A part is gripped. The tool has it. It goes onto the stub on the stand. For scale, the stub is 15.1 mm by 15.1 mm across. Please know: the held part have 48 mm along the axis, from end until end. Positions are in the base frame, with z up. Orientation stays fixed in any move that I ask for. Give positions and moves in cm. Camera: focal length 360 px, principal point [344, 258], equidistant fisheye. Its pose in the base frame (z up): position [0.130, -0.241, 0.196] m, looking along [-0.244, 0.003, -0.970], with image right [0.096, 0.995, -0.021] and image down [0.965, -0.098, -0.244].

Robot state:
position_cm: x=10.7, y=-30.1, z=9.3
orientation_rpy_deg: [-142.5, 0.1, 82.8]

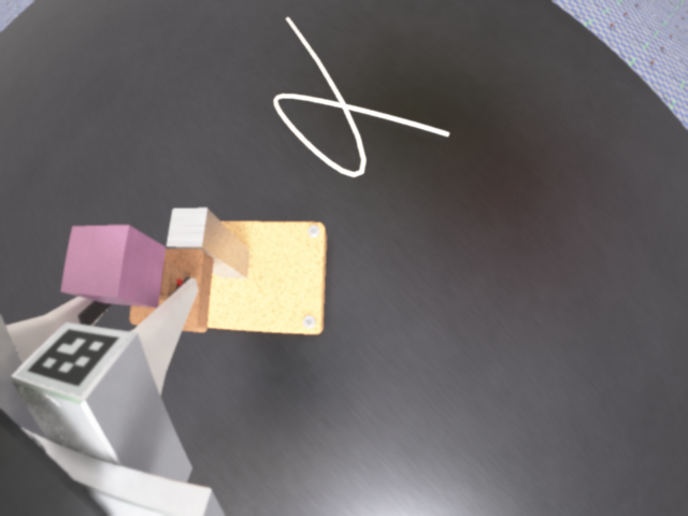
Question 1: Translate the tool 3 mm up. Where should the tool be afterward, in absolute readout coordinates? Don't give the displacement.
x=10.7, y=-30.1, z=9.6

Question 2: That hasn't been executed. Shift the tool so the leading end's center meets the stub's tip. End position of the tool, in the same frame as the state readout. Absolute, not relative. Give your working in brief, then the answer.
Now at x=10.7, y=-30.1, z=9.3
Move by x=-2.4, y=0.3, z=0.0
x: 10.7 - 2.4 = 8.3
y: -30.1 + 0.3 = -29.8
z: 9.3 + 0.0 = 9.3
Final answer: x=8.3, y=-29.8, z=9.3
